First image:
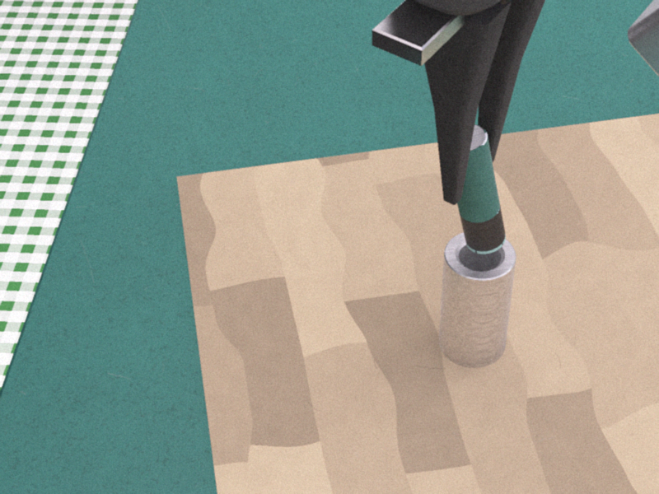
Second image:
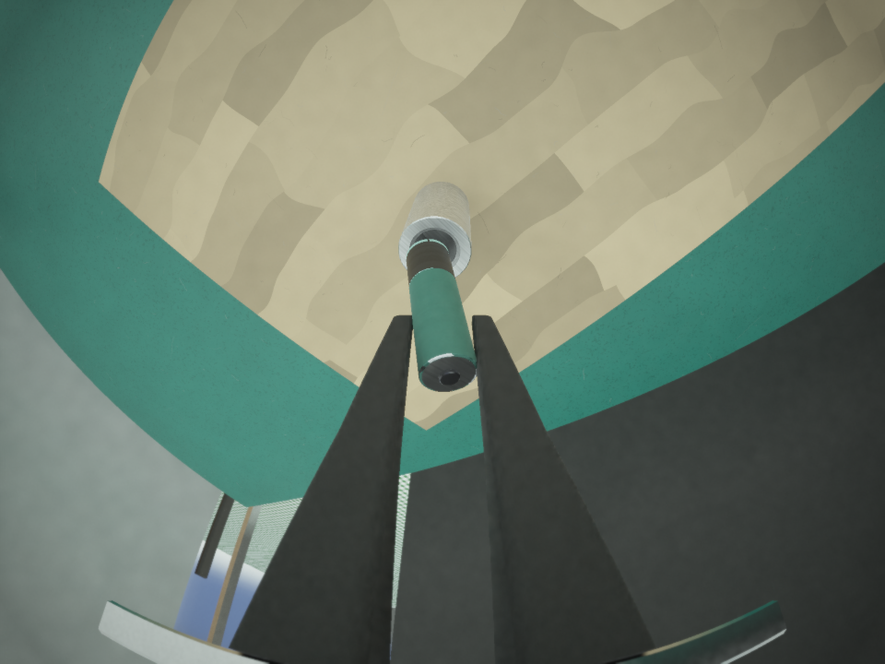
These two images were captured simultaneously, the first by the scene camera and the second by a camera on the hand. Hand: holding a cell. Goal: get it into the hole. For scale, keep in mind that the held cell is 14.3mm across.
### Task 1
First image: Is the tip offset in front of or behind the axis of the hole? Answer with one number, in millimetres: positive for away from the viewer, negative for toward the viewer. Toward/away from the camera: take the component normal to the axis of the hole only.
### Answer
1

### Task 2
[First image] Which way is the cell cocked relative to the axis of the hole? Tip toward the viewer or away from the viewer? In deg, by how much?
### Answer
away, 6 degrees

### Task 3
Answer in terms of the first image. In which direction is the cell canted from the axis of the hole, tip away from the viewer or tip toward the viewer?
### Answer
away

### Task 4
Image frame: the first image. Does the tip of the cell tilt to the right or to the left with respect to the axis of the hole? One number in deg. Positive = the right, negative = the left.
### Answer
11

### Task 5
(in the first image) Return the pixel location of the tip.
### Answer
[485, 239]

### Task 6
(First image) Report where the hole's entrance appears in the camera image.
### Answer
[480, 253]

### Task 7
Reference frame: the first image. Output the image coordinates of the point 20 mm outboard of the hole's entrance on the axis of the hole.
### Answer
[483, 212]

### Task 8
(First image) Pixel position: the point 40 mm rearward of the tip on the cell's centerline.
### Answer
[469, 159]

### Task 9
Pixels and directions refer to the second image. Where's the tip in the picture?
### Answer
[427, 256]

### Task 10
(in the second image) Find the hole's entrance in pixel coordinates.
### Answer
[434, 251]

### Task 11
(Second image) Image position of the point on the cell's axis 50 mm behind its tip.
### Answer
[448, 375]

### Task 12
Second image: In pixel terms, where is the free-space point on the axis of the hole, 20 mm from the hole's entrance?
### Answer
[430, 279]

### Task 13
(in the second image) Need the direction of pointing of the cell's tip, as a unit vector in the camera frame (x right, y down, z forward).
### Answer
[-0.13, -0.70, 0.70]

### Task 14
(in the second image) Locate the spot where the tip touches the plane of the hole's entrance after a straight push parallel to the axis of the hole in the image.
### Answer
[428, 249]

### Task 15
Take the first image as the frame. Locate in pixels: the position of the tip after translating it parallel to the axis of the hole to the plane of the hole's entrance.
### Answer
[484, 251]

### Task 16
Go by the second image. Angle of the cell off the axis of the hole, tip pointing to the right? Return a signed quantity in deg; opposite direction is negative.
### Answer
-11
